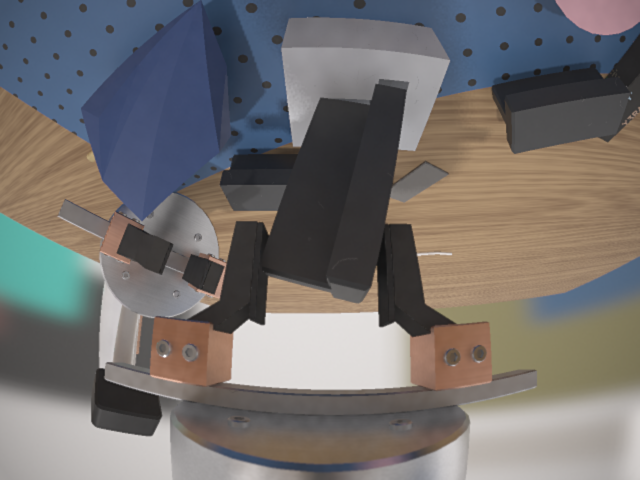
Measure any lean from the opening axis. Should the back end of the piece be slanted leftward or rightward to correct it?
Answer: It should be slanted rightward.
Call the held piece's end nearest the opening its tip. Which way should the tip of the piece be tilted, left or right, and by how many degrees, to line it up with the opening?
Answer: Left, 14.6 degrees
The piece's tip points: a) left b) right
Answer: b
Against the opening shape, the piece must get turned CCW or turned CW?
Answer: CW
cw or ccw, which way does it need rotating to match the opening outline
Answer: cw
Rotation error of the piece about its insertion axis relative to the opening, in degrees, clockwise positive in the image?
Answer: -3.6
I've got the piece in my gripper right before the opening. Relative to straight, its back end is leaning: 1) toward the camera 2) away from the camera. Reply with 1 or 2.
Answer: 2
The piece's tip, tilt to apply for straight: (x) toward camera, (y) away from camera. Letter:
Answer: y
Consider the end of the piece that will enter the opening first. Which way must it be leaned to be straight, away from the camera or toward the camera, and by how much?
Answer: Away from the camera, 1.7°
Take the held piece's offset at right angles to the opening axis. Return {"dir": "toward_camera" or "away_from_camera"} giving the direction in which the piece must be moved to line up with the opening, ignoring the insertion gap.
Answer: {"dir": "away_from_camera"}
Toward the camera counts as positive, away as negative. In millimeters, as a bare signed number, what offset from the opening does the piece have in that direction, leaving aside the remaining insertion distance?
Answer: 4
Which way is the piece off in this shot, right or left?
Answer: It's off to the left.
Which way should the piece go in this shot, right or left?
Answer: It should go right.
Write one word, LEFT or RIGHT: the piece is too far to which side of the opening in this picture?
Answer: LEFT
